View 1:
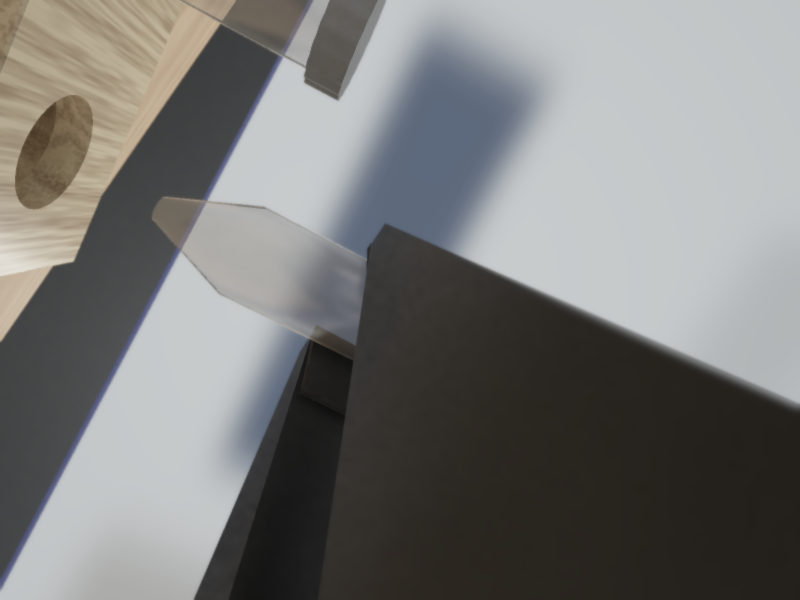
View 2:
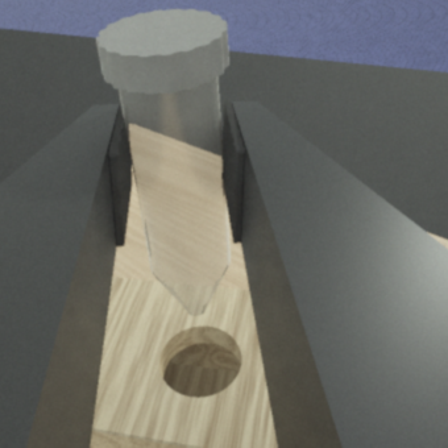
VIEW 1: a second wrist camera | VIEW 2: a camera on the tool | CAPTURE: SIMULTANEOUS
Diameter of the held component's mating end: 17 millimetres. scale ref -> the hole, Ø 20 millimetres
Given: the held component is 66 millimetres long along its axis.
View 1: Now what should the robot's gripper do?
It's lined up and straight, so guide it straight in.
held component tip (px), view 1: [158, 208]
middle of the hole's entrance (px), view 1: [57, 153]
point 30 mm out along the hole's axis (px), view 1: [231, 235]
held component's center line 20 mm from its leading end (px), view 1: [268, 263]
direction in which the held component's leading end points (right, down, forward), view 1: [-0.88, -0.45, -0.14]
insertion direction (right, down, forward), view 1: [-0.89, -0.42, -0.17]
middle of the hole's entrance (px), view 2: [200, 359]
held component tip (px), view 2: [196, 308]
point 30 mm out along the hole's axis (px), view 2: [186, 266]
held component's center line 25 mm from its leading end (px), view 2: [185, 223]
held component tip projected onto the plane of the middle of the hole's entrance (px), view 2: [204, 360]
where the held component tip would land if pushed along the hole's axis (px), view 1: [54, 158]

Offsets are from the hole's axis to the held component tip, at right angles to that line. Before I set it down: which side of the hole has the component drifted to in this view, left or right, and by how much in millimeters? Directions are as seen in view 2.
Right, 0.9 millimeters

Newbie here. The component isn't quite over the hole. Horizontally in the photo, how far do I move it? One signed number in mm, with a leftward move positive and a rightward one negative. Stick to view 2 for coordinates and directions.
+0.9 mm

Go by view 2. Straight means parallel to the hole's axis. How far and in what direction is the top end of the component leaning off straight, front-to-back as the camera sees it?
2.0° toward the camera
